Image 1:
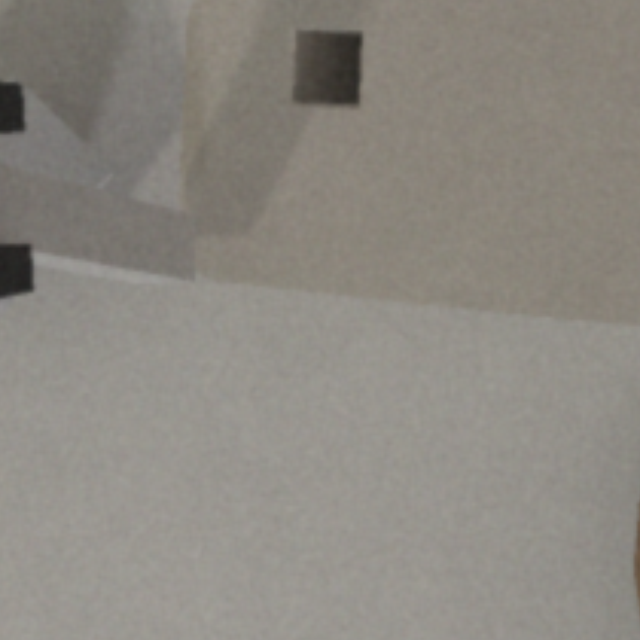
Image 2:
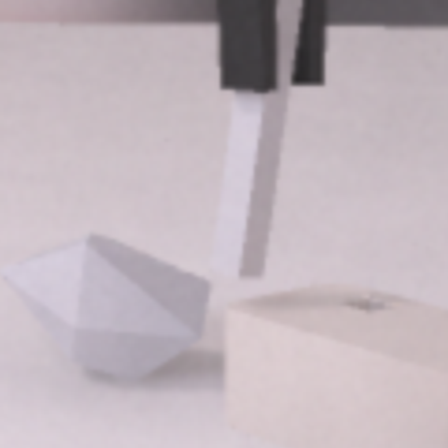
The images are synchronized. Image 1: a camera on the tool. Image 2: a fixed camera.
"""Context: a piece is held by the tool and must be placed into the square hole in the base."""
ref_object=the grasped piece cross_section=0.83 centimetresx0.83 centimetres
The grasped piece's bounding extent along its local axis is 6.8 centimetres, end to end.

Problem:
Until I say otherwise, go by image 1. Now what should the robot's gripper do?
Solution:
Swing the piece's rear end 10.0° down in the image, pivoting on its tip. Turn it 7.4° clockwise, as seen from its rear end. Shift the piece 21.3 mm up in the image and 20.2 mm toward the camera. Then push it straight in.
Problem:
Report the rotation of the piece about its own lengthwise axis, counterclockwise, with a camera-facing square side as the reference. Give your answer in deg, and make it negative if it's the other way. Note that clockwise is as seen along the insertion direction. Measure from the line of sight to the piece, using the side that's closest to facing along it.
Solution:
12.3
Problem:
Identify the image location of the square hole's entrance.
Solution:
(325, 67)
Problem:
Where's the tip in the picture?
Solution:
(166, 249)
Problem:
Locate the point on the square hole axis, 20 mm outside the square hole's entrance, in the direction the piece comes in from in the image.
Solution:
(251, 63)
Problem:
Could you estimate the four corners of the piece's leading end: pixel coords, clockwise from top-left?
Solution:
(139, 217), (196, 215), (195, 281), (136, 283)
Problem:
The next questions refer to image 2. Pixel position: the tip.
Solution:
(236, 275)
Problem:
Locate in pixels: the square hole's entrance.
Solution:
(369, 304)
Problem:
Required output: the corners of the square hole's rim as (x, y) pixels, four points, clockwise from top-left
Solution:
(339, 303), (369, 297), (398, 305), (369, 311)
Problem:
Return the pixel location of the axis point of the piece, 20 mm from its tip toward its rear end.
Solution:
(249, 185)
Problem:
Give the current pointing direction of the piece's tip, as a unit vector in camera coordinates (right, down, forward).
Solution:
[-0.14, 0.99, 0.01]
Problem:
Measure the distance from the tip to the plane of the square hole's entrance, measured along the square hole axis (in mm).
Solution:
6.5 mm
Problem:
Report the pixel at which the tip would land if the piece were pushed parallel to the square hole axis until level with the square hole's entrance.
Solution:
(236, 304)
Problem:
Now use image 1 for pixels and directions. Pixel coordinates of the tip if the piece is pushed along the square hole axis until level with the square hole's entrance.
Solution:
(191, 245)
